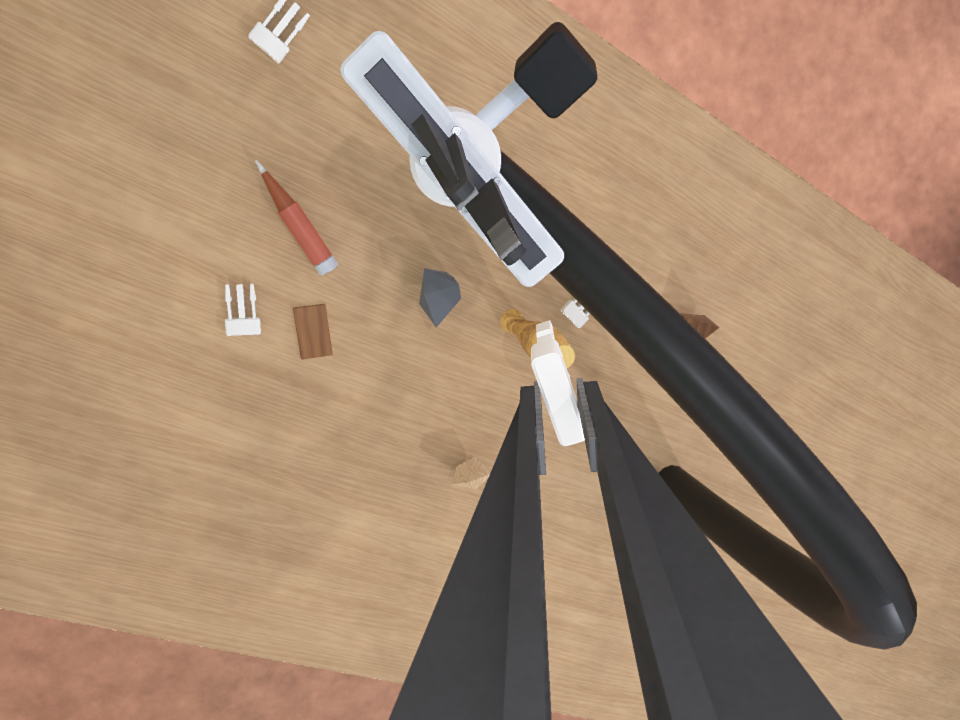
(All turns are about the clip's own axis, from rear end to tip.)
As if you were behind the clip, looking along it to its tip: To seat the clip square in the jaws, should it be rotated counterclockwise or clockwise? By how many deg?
clockwise, 14°
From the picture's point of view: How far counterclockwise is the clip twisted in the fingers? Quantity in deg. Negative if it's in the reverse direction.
14
